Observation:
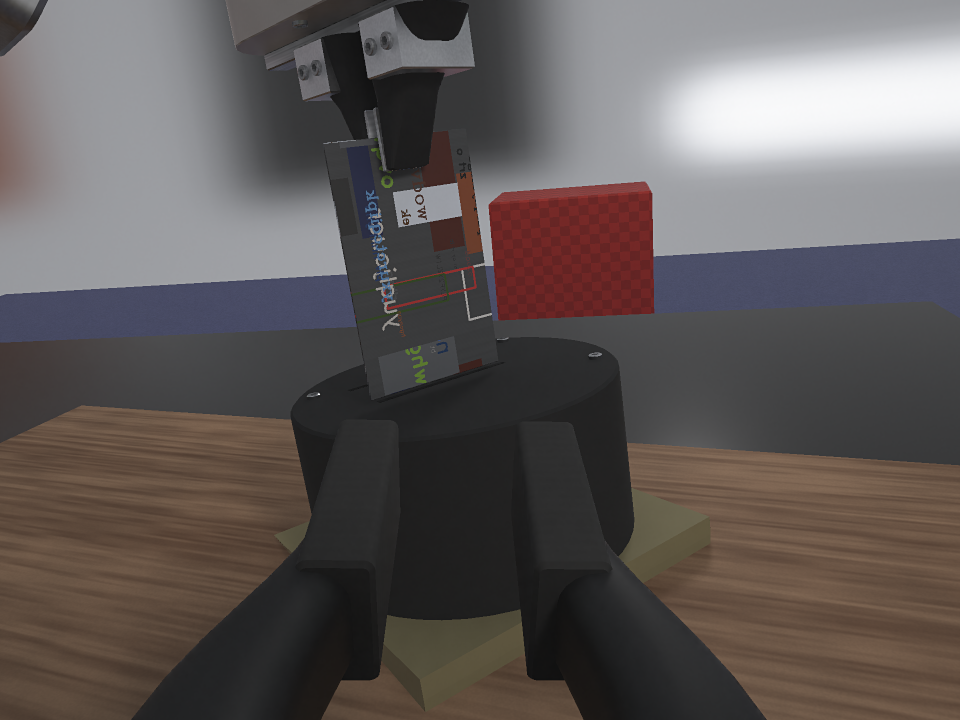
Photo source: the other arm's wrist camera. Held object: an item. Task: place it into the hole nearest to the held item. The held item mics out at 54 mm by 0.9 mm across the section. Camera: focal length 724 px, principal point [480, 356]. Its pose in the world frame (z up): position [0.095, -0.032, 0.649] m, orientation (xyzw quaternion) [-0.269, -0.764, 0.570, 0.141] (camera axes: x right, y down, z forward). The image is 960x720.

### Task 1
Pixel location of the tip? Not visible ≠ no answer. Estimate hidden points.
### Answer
[437, 379]
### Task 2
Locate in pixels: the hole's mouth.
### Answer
[444, 381]
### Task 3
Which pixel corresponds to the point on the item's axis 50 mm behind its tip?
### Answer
[415, 242]
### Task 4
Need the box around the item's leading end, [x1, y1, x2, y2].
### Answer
[374, 361, 495, 399]
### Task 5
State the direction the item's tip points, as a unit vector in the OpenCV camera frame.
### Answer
[0.14, 0.96, 0.24]
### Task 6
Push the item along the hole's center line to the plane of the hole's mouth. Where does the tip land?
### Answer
[439, 387]
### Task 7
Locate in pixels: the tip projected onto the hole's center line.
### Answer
[442, 373]
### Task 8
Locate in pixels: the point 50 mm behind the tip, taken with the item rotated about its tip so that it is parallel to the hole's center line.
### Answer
[415, 242]
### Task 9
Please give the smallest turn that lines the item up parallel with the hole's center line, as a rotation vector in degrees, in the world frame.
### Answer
[0, 0, 0]
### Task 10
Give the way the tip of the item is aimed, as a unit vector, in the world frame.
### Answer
[0.00, 0.09, -1.00]
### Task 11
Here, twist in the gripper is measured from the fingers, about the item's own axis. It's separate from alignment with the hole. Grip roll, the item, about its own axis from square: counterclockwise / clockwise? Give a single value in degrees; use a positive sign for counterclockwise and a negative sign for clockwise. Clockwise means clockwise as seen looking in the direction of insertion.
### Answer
-11
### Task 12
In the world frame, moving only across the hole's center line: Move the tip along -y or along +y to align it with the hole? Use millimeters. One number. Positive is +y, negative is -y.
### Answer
-5.7
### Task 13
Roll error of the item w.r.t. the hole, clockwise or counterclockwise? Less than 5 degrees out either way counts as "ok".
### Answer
ok
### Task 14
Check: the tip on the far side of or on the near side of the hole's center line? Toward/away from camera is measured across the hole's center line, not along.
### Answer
Near side
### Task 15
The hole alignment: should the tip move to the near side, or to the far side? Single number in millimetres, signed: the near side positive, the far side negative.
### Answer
-7.7
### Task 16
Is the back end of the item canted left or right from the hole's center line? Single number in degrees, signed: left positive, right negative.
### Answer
0
